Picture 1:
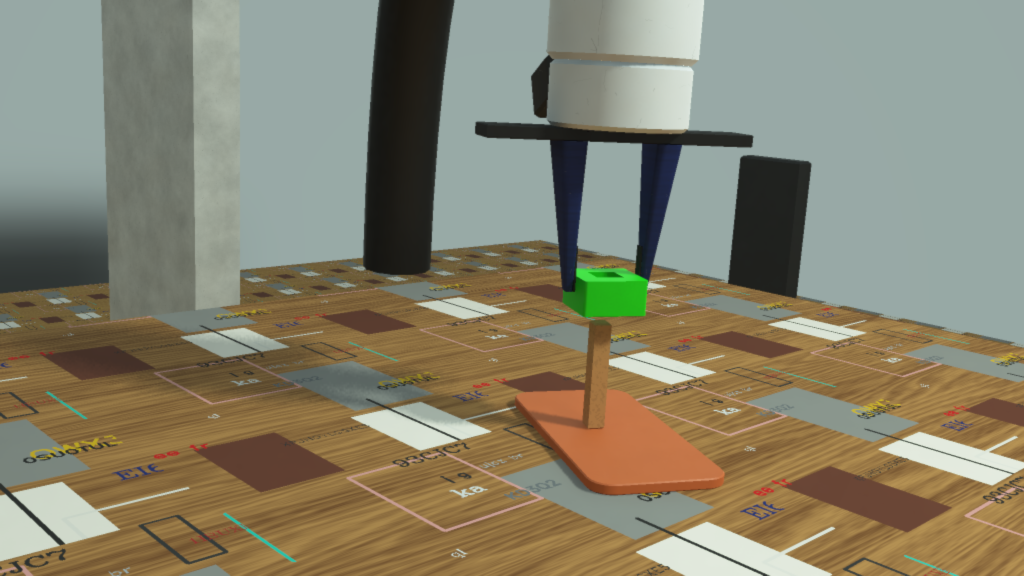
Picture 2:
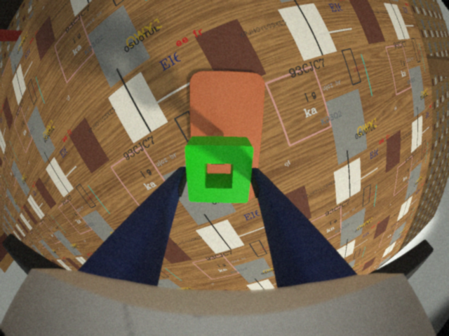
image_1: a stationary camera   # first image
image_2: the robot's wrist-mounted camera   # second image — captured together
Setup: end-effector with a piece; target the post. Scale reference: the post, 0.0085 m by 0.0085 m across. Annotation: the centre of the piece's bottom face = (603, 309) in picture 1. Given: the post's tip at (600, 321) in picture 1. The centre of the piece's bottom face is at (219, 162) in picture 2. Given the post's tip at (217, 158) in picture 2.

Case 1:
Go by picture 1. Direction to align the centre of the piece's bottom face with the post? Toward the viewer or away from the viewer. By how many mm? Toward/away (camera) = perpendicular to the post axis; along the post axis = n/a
0.3 mm toward
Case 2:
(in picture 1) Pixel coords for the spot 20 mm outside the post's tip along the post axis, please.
(603, 281)
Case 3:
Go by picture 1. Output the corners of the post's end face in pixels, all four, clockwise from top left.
(591, 320), (604, 320), (609, 323), (596, 323)
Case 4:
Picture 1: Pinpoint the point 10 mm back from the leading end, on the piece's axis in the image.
(604, 289)
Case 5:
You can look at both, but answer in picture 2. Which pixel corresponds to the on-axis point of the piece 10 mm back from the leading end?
(218, 170)
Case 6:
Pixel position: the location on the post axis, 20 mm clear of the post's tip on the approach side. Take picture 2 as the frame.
(217, 173)
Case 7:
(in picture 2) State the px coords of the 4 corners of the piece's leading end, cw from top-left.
(190, 135), (248, 136), (244, 186), (193, 185)
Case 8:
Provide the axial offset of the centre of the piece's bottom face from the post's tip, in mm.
6.3
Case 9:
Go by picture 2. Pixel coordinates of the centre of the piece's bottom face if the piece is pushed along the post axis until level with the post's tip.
(219, 158)
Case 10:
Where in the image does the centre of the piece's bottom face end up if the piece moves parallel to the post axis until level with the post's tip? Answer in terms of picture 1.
(602, 321)
